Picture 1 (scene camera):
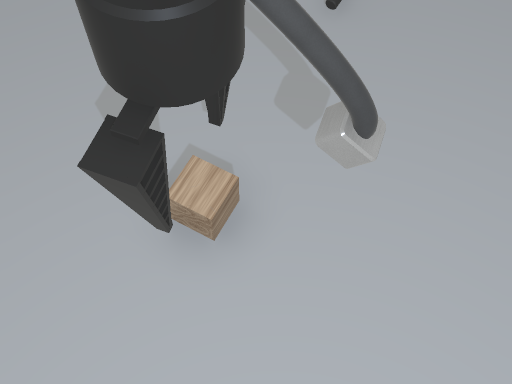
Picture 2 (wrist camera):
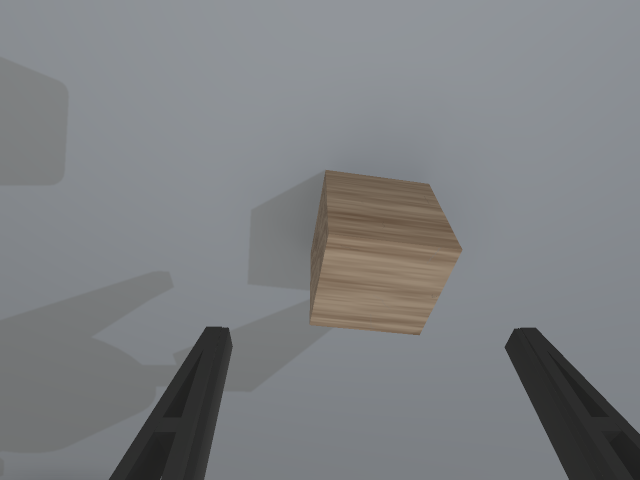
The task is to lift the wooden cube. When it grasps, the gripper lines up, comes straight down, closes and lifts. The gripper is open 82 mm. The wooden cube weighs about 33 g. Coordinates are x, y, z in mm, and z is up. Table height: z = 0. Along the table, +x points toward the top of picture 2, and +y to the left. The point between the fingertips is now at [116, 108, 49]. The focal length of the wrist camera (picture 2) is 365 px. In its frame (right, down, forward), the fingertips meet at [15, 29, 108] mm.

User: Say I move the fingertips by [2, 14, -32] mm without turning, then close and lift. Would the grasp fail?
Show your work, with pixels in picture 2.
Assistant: Open fingertips: [206, 260] and [434, 262]
Their height above the table: 17 mm
Way in: clear.
The fingers overlap it by 21 mm from their tips.
Width at the pads: 39 mm
Once gripped, the pads press on it about 10° from head-on.
Weight: about 33 g
Center of mass: [371, 251], 7 mm horizontally from the middle of where it's gripped
The pads can hold that.
Answer: No.

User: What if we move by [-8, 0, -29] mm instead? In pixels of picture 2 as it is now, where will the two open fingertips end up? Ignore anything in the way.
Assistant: [249, 285] and [468, 286]

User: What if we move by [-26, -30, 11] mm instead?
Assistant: [332, 417] and [592, 417]
